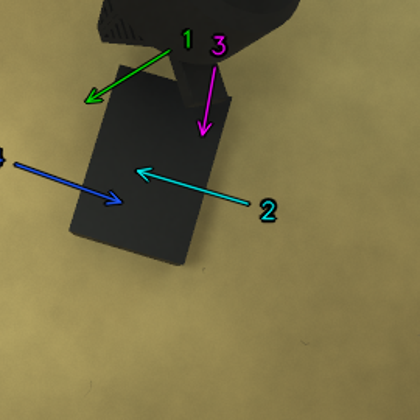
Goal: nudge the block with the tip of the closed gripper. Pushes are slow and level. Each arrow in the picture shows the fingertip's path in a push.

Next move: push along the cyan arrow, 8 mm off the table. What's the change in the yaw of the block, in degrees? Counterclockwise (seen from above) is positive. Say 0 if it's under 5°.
0
